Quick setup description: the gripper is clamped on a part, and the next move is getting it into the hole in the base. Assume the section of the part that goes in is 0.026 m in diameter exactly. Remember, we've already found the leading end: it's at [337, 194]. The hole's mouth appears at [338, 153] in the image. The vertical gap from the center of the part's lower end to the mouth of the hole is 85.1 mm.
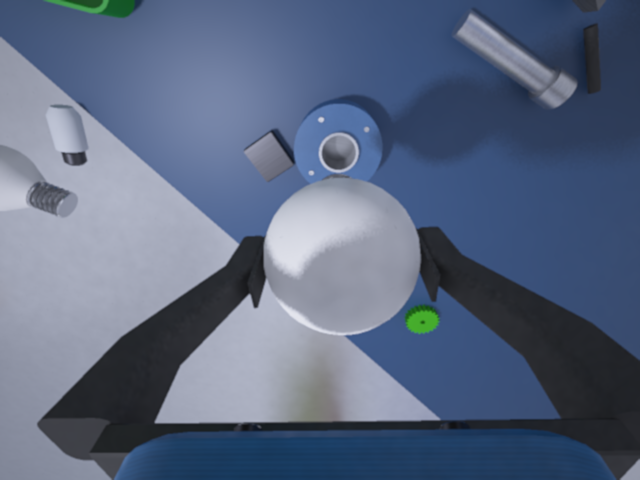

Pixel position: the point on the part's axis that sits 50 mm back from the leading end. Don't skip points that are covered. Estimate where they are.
[340, 241]
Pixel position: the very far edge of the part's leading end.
[338, 213]
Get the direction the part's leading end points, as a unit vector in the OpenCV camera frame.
[0.03, -0.52, 0.86]
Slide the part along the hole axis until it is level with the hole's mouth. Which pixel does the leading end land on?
[335, 153]
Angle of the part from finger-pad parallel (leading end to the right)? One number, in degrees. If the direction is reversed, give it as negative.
0
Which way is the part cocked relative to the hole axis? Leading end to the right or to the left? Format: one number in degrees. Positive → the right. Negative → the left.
0
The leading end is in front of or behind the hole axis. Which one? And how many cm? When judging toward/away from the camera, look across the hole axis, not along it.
in front, 0.04 cm
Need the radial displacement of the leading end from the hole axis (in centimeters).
0.25 cm
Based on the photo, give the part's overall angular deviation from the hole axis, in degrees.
0 degrees
